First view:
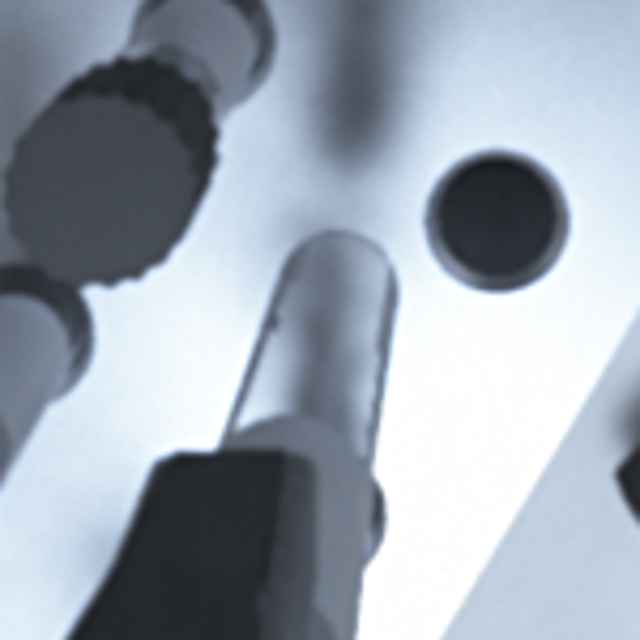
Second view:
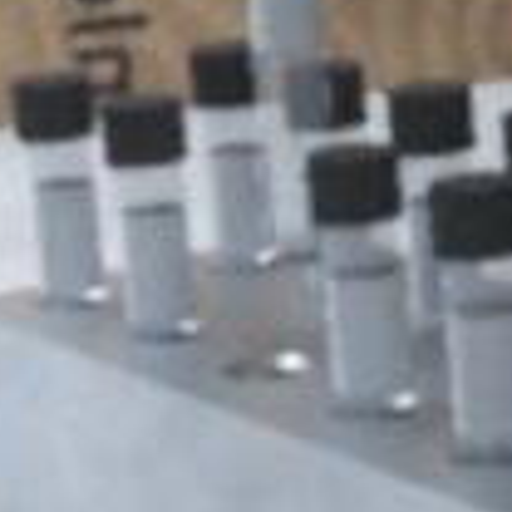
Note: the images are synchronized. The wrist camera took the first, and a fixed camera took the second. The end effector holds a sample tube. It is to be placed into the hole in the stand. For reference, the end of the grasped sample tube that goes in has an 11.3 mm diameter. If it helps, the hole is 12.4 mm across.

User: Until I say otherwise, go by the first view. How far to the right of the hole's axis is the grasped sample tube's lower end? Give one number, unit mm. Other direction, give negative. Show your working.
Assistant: Tip at (338, 290), hole at (497, 222)
Gap along the axis ≈ 14.5 mm
Pushed straight in, it lands at (352, 225)
Its miss has a component of 144.4 px to the left
Scale that way ≈ 9.97 px/mm
Offset = 144.4 / 9.97 = 14.5 mm
Final answer: -14.5

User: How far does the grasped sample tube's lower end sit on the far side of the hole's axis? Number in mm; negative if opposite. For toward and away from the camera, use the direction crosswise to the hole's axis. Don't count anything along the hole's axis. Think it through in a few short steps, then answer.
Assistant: The first view: tip at (338, 290), hole at (497, 222)
The second view: tip at (298, 258), hole at (264, 368)
Let g be the gap along the axis, d the offset away from the first view's camera, and s the offset to the right in the first view
s ≈ -14.5 mm
In the first view it looks 5.1 mm out along the axis: 0.37 g + 0.92 d + 0.12 s = 5.1
In the second view it looks 17.2 mm out along the axis: 0.97 g + 0.14 d - 0.2 s = 17.2
Solving: g = 14.5 mm, d = 1.6 mm
Final answer: +1.6

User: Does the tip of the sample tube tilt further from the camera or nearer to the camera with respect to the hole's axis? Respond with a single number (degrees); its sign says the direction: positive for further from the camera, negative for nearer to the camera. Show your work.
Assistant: Tip at (338, 290)
20 mm back along its center line: (312, 395)
If it were straight, that would be at (314, 410)
The difference has a component of 14.1 px nearer to the camera
At about 13.19 px/mm, that's 14.1 / 13.19 = 1.1 mm
Its rear end leans asin(1.1 / 20) = 3° that way, so its tip points further from the camera
Final answer: +3
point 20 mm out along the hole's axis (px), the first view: (502, 315)
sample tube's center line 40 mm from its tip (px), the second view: (287, 14)
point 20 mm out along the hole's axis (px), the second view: (252, 246)
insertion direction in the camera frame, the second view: [0.09, 0.98, 0.19]
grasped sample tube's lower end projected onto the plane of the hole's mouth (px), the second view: (306, 345)
